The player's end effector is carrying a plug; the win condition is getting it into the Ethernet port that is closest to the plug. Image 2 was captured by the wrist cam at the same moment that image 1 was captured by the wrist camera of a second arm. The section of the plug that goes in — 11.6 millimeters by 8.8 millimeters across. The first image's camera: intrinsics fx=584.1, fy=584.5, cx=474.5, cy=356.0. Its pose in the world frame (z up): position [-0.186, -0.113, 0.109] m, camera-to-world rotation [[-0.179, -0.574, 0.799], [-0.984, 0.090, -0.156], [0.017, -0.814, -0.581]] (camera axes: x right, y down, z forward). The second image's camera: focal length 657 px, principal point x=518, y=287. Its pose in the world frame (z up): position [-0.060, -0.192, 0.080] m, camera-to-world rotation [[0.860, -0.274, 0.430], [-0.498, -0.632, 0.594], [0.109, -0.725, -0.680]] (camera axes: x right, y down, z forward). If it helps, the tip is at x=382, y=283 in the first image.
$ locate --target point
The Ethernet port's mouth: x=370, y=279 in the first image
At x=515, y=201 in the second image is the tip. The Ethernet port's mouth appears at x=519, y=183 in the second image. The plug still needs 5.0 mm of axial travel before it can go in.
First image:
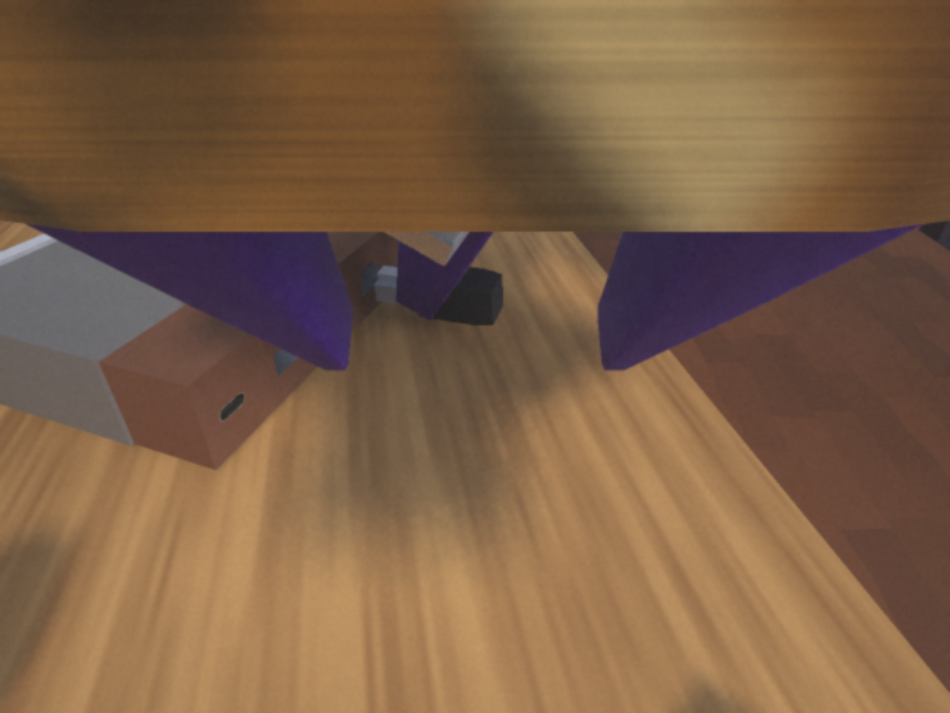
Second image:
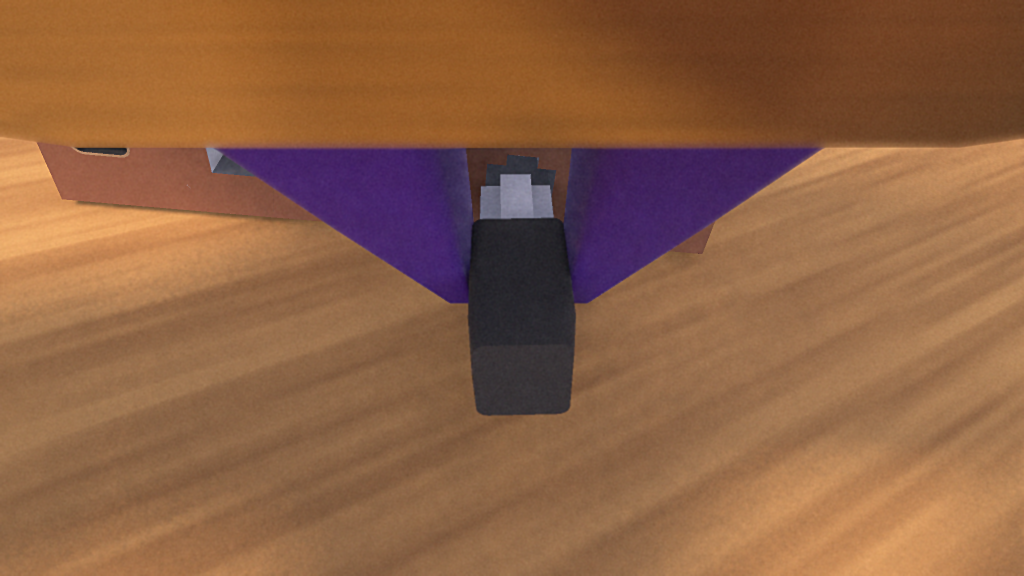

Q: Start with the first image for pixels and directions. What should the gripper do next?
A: Swing the plug's rear end 3° down in the image, pivoting on its tip. Twist it 6° clockwise, as seen from its rear end. Shift the plug 1 mm up in the image. Then push it straight in.
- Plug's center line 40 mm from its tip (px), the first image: x=495, y=299
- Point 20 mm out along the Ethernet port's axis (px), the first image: x=423, y=289
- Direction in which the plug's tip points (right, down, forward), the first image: [-0.95, -0.16, 0.27]
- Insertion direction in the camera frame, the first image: [-0.94, -0.21, 0.27]
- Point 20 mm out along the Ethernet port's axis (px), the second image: x=519, y=257
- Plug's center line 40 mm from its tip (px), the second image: x=523, y=377
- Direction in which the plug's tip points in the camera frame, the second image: [-0.03, -0.65, 0.76]
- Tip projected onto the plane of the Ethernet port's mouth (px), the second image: x=515, y=184
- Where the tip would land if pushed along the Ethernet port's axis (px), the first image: x=369, y=280
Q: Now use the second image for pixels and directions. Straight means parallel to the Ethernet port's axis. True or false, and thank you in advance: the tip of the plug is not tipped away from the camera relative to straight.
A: False
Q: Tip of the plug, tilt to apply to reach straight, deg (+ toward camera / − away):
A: 2°
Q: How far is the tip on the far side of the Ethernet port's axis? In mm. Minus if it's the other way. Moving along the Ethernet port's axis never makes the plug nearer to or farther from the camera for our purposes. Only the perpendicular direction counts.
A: 0
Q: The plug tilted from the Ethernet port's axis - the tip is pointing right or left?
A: Left
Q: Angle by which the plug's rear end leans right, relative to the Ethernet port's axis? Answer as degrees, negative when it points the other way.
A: 2
